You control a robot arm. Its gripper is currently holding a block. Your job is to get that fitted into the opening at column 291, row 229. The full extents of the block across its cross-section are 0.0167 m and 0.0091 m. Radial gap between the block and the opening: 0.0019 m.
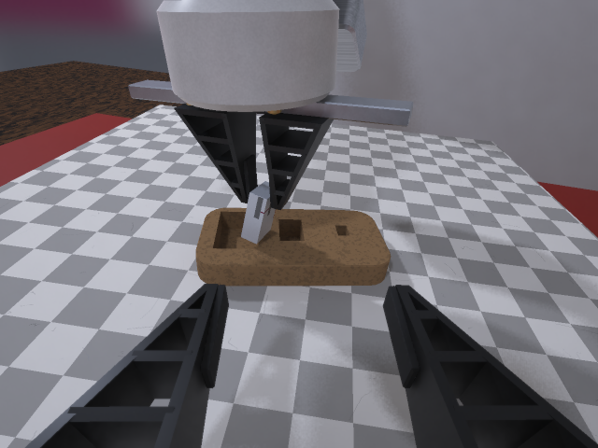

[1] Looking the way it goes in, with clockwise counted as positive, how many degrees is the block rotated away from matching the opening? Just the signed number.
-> +26

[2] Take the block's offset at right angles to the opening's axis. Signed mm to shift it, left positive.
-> -18.5 mm

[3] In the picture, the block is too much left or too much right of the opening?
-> Too much left

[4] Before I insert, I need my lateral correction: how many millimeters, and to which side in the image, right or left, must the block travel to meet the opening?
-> 18.5 mm, right

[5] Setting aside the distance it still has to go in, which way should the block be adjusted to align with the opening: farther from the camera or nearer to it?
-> Farther

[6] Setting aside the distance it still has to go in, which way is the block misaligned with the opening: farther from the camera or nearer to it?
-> Nearer

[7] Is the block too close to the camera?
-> Yes.

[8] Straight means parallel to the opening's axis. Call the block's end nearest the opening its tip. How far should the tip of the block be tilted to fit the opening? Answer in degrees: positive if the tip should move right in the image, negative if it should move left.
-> +10°
